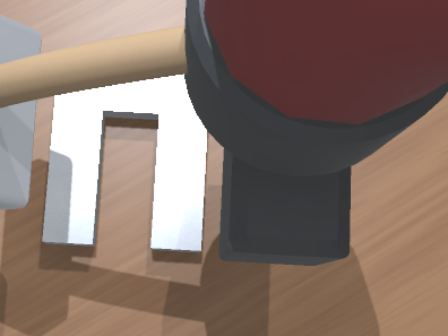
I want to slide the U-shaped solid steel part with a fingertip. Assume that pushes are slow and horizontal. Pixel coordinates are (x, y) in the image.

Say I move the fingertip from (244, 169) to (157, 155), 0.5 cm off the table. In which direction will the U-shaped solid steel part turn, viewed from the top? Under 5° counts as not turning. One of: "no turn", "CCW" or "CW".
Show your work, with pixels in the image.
In the image, it goes mostly left.
The center of mass is at (129, 147).
The push's line passes through the center of mass.
Pushing left, through the center of mass, slides it with almost no turn.
Answer: no turn
